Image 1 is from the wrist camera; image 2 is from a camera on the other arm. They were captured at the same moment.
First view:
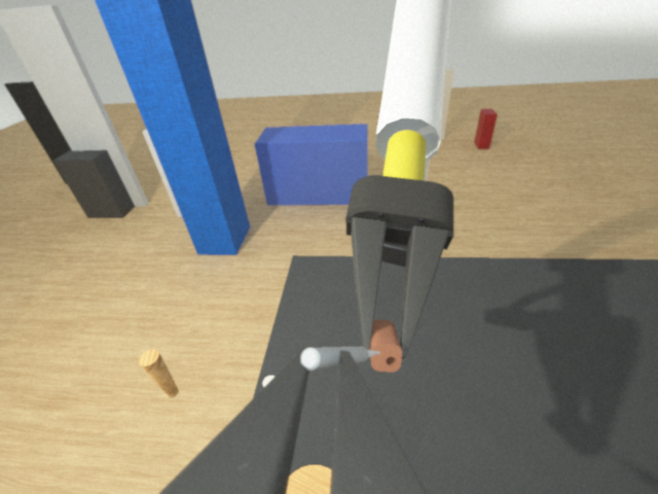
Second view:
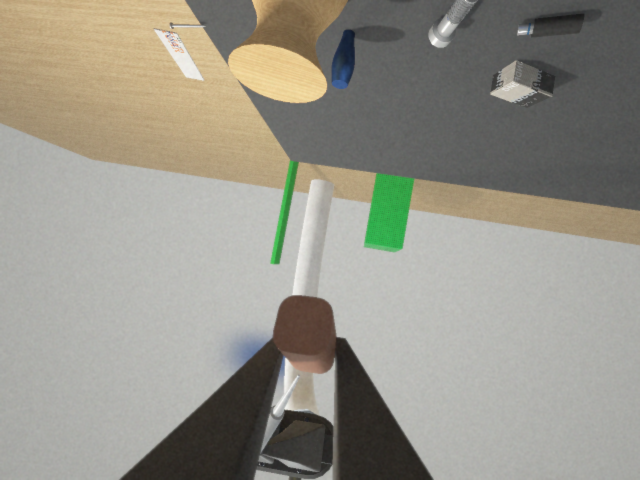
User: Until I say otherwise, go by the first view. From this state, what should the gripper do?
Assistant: Tilt the held pipette's tail end 14 deg to the right and 31 deg away from the viewer, pivoting on its tip. Move the held pipette 6.5 mm to the right and 15.4 mm away from the viewer. Then push it straight in.
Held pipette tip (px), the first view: (379, 352)
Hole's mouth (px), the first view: (390, 361)
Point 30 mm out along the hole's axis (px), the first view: (396, 388)
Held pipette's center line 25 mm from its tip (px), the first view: (368, 353)
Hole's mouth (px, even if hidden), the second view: (321, 344)
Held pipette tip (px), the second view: (299, 375)
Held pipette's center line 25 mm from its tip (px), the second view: (284, 400)
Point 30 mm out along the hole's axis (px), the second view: (325, 357)
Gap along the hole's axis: 13.0 mm
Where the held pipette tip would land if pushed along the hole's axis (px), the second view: (295, 371)
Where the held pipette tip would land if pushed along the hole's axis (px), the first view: (378, 342)
